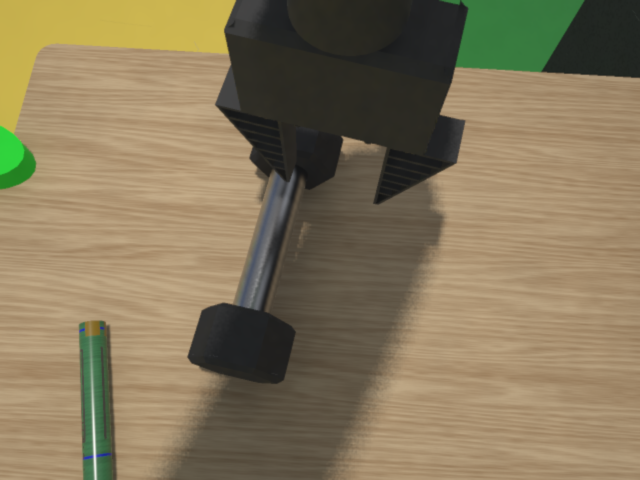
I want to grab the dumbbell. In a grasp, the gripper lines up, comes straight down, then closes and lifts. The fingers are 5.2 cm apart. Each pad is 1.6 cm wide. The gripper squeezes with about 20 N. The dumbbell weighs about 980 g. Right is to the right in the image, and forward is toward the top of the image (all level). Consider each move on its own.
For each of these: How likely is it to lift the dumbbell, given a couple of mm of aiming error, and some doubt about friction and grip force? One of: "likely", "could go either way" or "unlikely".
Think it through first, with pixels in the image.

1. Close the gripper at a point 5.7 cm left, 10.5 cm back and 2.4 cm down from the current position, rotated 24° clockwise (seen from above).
Open fingertips: (203, 334) and (269, 392)
Their height above the table: 2.7 cm
Way in: a finger hits the dumbbell at (208, 319).
Answer: unlikely

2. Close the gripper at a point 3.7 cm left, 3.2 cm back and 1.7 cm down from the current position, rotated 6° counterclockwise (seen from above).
Open fingertips: (232, 233) and (314, 247)
Their height above the table: 3.3 cm
Way in: clear.
The fingers overlap it by 0.4 cm from their tips.
They meet a corner or a slope.
That's too steep for friction to hold.
Answer: unlikely

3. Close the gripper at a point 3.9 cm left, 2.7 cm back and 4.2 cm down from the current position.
Open fingertips: (236, 236) and (311, 255)
Their height above the table: 0.9 cm
Way in: clear.
The fingers overlap it by 2.8 cm from their tips.
Width at the pads: 2.4 cm
Once gripped, the pads press on it head-on.
Weight: about 980 g
Center of mass: (271, 240), 0.2 cm horizontally from the middle of where it's gripped
The pads can hold that.
Answer: likely

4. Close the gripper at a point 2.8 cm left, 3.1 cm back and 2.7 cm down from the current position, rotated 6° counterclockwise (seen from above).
Open fingertips: (249, 238) and (329, 251)
Their height above the table: 2.4 cm
Way in: clear.
The fingers overlap it by 1.3 cm from their tips.
Width at the pads: 2.3 cm
Once gripped, the pads press on it head-on.
Weight: about 980 g
Center of mass: (271, 240), 0.0 cm horizontally from the middle of where it's gripped
The pads can hold that.
Answer: likely
